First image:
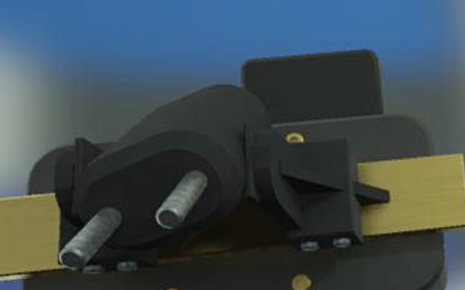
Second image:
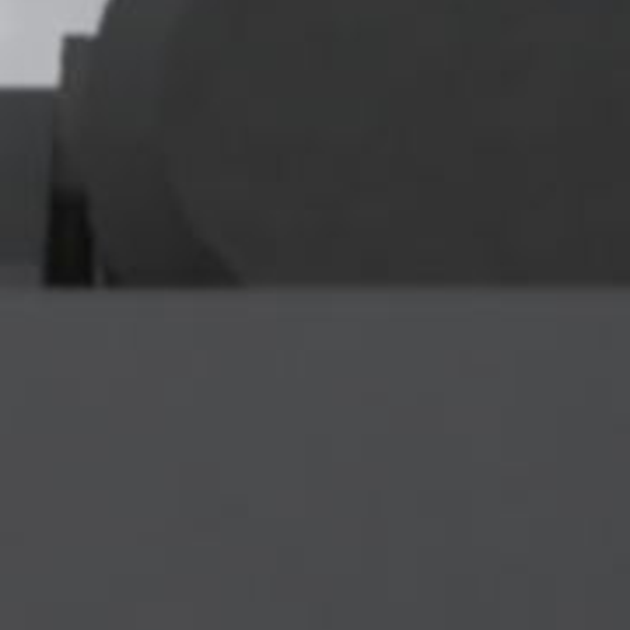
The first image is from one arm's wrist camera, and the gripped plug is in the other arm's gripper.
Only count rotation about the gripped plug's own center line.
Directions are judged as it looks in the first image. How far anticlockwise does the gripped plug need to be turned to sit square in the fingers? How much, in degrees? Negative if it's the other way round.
-19
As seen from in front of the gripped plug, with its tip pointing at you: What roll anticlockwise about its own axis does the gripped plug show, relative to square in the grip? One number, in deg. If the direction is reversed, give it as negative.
19
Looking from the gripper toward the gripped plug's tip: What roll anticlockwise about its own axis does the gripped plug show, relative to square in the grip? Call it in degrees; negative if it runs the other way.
-19
